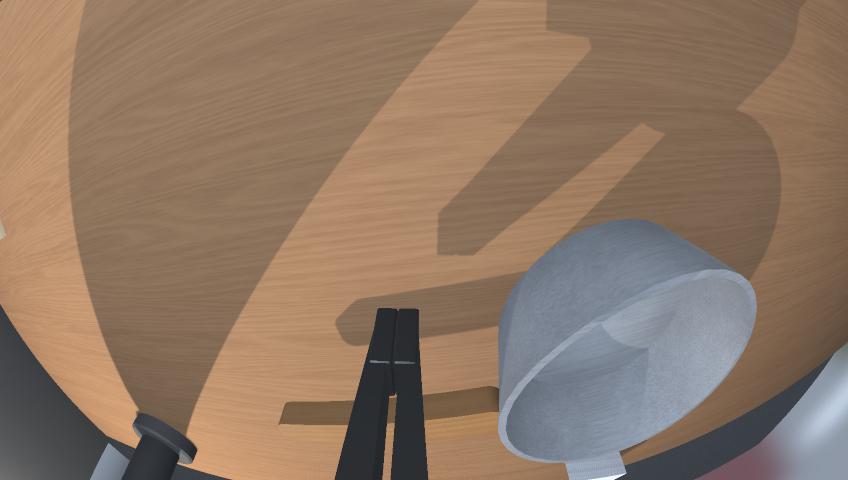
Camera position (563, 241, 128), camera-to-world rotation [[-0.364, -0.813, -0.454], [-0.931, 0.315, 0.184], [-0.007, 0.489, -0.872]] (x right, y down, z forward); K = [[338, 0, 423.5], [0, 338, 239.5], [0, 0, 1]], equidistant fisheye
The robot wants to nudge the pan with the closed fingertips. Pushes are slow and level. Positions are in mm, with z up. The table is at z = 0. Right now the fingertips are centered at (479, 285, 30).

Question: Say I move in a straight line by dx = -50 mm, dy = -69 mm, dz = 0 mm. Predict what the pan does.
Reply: It slides along with almost no turn.

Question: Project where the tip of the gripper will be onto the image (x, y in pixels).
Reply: (577, 353)

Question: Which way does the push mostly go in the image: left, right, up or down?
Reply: right

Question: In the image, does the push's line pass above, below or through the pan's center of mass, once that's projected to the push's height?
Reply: Through it

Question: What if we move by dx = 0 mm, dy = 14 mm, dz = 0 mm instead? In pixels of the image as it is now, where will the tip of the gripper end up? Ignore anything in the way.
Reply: (368, 334)

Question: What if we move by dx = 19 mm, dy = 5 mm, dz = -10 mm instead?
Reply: (369, 280)
